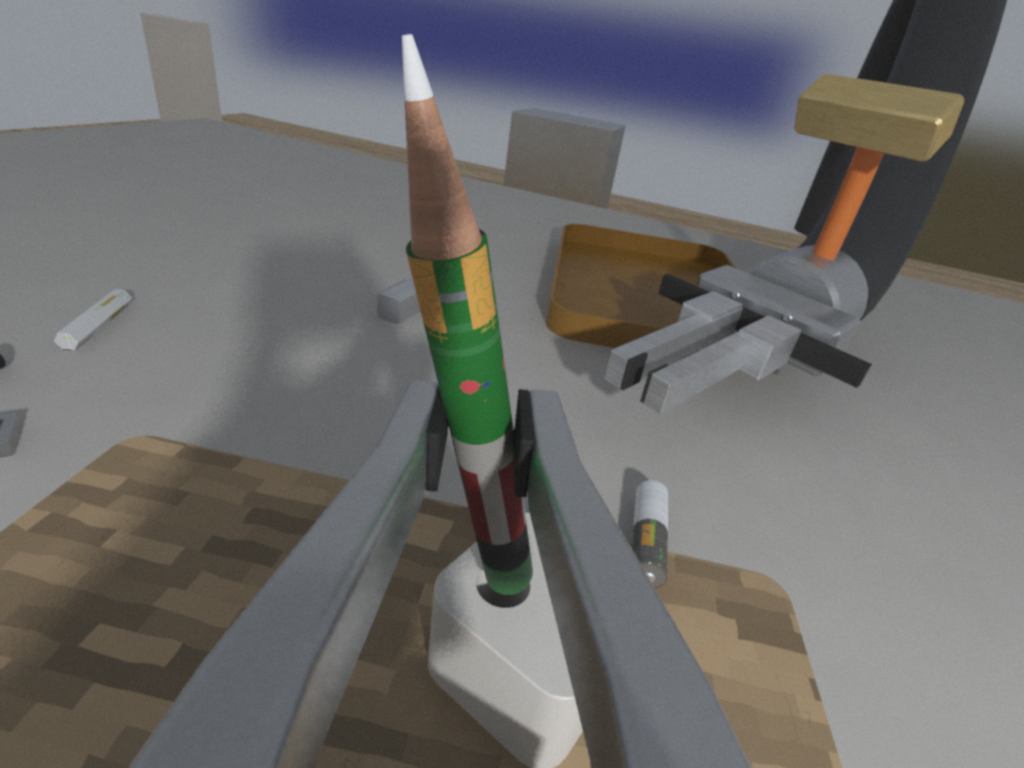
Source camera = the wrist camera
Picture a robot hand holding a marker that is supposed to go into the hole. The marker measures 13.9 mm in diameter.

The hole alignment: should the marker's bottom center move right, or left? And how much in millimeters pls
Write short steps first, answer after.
Bottom at (509, 574), hole at (503, 583)
Gap along the axis ≈ 7.6 mm
Pushed straight in, it lands at (506, 590)
Its miss has a component of 4.2 px right
Scale that way ≈ 3.36 px/mm
Offset = 4.2 / 3.36 = 1.2 mm
Answer: 1.2 mm left
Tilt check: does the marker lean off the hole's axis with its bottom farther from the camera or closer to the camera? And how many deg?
10° farther
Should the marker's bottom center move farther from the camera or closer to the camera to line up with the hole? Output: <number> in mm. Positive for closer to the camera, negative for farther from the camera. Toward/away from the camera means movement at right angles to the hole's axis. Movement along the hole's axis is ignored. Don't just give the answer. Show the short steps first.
Bottom at (509, 574), hole at (503, 583)
Gap along the axis ≈ 7.6 mm
Pushed straight in, it lands at (506, 590)
Its miss has a component of 6.2 px closer to the camera
Scale that way ≈ 2.82 px/mm
Offset = 6.2 / 2.82 = 2.2 mm
Answer: -2.2
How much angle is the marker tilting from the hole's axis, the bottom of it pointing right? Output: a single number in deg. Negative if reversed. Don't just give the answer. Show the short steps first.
Bottom at (509, 574)
50 mm back along its center line: (487, 457)
If it were straight, that would be at (535, 437)
The difference has a component of 43.1 px left
At about 4.24 px/mm, that's 43.1 / 4.24 = 10.2 mm
Its back end leans asin(10.2 / 50) = 12° that way, so its bottom points right
Answer: 12
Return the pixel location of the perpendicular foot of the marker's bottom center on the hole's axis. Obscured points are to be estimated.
(506, 567)
